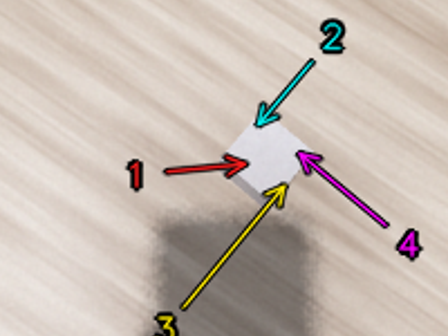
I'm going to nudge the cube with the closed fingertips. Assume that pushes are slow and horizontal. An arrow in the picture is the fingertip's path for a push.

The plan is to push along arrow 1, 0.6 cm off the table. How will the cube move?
It slides along with almost no turn.

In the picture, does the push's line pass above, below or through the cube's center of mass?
Through it

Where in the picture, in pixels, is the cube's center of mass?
[264, 160]

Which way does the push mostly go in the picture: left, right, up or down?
right
